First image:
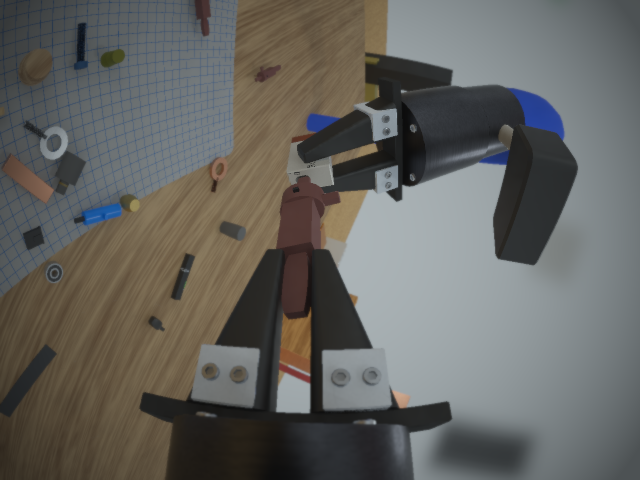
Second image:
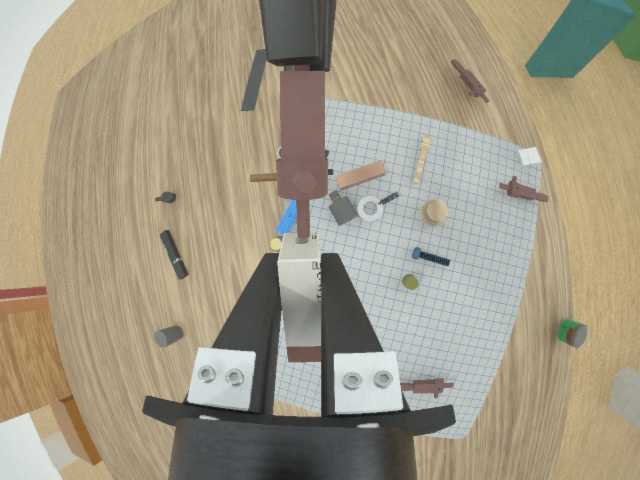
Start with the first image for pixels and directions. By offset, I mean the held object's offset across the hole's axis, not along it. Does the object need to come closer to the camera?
No.
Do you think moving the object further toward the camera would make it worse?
Yes
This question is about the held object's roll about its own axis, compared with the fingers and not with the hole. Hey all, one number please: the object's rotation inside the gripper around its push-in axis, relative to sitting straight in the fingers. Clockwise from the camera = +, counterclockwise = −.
-16°
